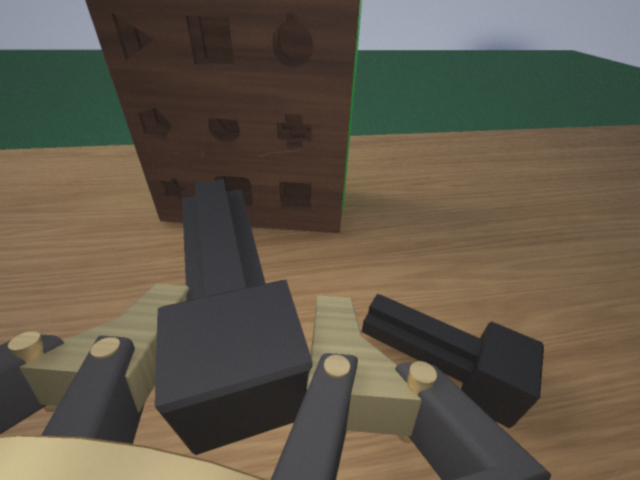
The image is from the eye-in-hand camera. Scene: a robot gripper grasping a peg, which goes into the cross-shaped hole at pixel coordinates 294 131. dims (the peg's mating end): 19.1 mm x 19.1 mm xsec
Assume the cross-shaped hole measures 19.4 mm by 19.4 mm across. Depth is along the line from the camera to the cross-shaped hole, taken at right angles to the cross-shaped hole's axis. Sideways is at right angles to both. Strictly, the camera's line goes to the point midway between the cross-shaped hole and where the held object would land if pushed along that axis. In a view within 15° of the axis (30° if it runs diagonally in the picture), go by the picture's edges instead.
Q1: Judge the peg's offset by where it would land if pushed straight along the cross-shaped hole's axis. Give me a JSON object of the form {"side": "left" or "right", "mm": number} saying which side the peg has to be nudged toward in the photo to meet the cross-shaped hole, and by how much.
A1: {"side": "right", "mm": 18}
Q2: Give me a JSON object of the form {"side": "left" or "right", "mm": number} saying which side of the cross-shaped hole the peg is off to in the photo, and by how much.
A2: {"side": "left", "mm": 18}
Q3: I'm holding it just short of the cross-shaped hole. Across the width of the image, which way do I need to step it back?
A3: To the right.
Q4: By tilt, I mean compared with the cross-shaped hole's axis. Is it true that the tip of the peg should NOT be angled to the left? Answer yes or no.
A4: yes
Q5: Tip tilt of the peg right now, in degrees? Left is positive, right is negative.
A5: +22°
